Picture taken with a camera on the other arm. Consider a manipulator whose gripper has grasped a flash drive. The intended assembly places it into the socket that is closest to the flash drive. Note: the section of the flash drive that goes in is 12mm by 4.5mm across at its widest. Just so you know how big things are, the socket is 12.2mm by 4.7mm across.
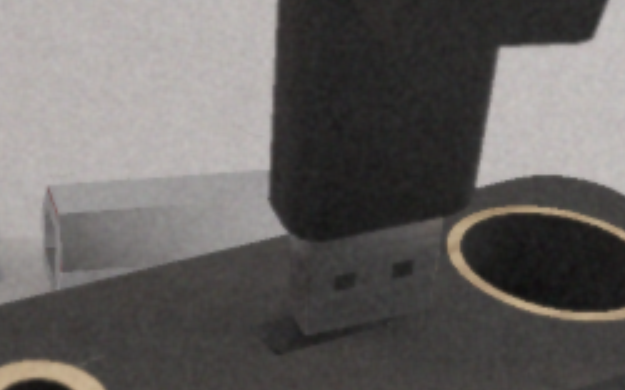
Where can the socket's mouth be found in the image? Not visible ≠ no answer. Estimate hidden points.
(319, 325)

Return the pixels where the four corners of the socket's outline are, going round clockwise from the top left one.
(247, 327), (359, 297), (390, 324), (276, 356)

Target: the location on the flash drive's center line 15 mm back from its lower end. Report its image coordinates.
(372, 173)

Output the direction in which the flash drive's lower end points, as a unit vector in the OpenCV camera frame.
[0.07, 0.74, 0.67]

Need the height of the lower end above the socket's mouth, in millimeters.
1 mm

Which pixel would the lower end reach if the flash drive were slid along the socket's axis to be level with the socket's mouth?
(356, 317)

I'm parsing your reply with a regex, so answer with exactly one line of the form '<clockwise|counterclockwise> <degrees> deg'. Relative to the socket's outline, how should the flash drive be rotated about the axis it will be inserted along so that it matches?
counterclockwise 12 deg

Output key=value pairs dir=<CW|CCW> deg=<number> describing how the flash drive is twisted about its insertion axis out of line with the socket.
dir=CW deg=12

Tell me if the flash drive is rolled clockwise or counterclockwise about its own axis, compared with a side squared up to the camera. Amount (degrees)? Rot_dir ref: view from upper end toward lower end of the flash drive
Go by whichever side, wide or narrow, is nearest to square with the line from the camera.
Counterclockwise, 27 degrees

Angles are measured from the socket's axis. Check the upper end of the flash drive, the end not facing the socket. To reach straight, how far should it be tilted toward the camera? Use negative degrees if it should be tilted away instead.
-8°

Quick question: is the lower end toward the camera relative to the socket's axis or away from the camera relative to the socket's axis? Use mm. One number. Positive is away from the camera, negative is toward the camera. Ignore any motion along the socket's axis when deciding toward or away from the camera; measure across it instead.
2

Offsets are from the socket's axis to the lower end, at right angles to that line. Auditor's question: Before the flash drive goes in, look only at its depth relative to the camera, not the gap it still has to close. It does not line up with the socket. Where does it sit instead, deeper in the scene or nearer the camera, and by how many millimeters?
Deeper in the scene, 2 mm
